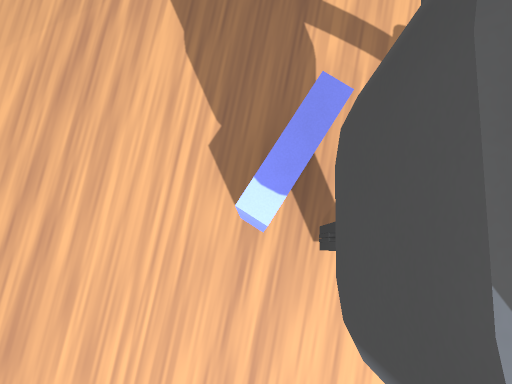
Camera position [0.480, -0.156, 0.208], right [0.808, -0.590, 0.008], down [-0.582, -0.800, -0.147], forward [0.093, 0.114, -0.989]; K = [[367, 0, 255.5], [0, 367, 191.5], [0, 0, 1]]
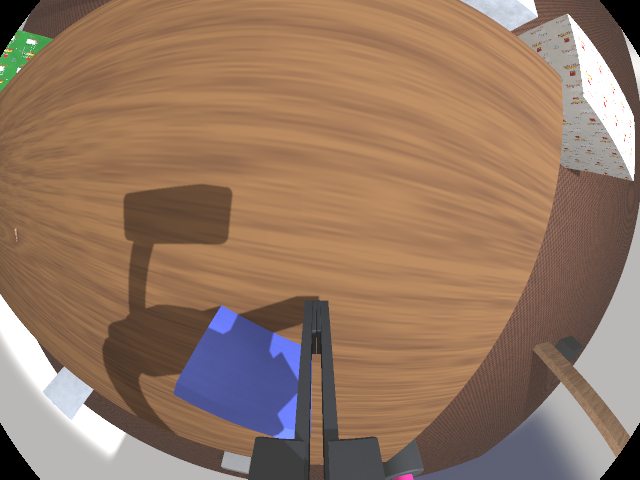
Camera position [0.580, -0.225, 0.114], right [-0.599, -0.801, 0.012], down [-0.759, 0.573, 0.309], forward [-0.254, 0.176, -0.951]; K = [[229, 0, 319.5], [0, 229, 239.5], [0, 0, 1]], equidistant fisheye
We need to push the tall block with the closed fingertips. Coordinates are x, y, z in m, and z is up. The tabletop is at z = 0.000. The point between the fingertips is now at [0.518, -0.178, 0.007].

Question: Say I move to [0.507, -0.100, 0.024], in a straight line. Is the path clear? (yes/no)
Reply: no
